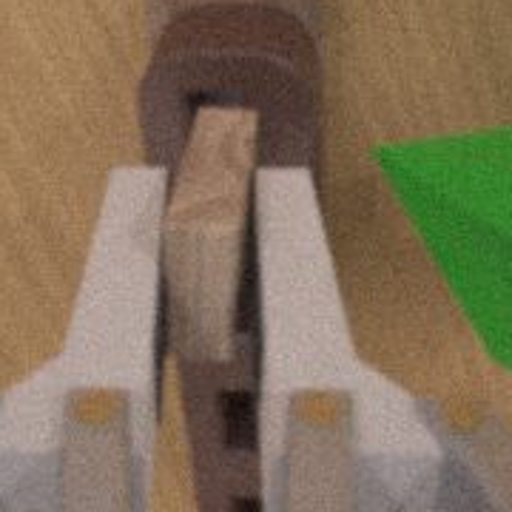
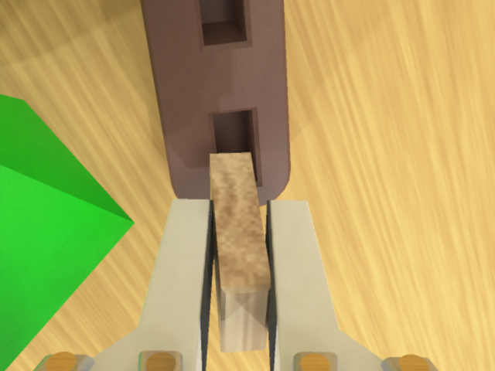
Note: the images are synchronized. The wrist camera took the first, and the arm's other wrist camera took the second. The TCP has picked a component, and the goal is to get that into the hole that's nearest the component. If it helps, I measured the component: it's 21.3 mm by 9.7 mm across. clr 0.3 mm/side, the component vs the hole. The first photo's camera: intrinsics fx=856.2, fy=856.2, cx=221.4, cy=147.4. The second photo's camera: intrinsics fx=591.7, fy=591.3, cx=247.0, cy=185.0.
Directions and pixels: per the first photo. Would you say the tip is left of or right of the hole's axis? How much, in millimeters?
2.4 mm right
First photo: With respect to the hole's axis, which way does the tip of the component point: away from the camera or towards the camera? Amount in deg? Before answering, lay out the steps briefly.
Tip at (226, 163)
30 mm back along its center line: (208, 249)
If it were straight, that would be at (202, 277)
The difference has a component of 26.5 px towards the camera
At about 5.14 px/mm, that's 26.5 / 5.14 = 5.2 mm
Its tail end leans asin(5.2 / 30) = 10° that way, so its tip points away from the camera
Final answer: 10 degrees away
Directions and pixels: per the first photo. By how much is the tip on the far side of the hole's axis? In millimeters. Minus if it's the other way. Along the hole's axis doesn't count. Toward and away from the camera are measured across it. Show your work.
The first photo: tip at (226, 163), hole at (217, 145)
The second photo: tip at (229, 184), hole at (236, 151)
Let g be the gap along the axis, d the offset away from the first photo's camera, and s the offset to the right in the first photo
s ≈ 2.4 mm
In the first photo it looks 2.9 mm out along the axis: 0.56 g + 0.83 d - 0.01 s = 2.9
In the second photo it looks 7.7 mm out along the axis: 0.49 g - 0.81 d - 0.32 s = 7.7
Solving: g = 10.9 mm, d = -3.8 mm
Final answer: -3.8
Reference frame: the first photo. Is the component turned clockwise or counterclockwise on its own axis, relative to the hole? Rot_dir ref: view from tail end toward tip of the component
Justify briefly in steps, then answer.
Across its tip, its midline runs from (203, 162) to (248, 165)
Matched to the hole, that would run from (203, 164) to (248, 163)
So it's rolled about 5° clockwise
Final answer: clockwise
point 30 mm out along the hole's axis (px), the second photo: (251, 214)
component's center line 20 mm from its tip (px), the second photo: (236, 242)
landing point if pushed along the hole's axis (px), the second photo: (225, 163)
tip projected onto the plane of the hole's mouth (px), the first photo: (233, 131)
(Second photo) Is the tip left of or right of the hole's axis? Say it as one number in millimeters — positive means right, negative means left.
-3.6
